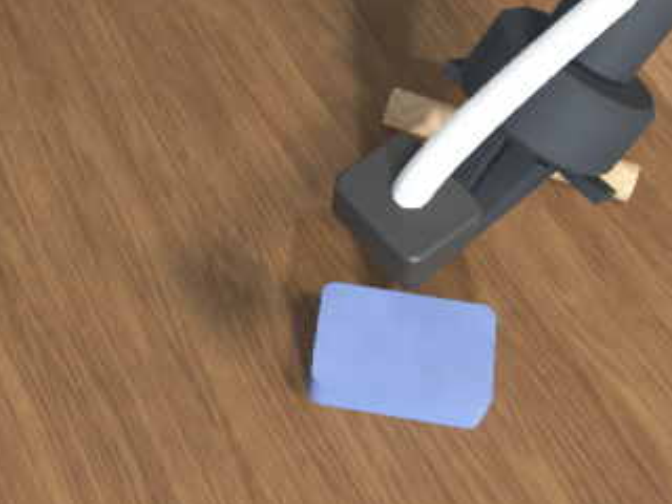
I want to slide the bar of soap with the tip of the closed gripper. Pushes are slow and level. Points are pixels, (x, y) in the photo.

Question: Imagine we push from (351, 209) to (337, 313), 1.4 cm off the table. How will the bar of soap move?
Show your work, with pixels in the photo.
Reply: In the photo, it goes mostly down.
The center of mass is at (401, 354).
The push's line passes left of the center of mass.
Pushing down, left of the center of mass, turns it counterclockwise.
Answer: It slides, and turns counterclockwise by about 15° (seen from above).
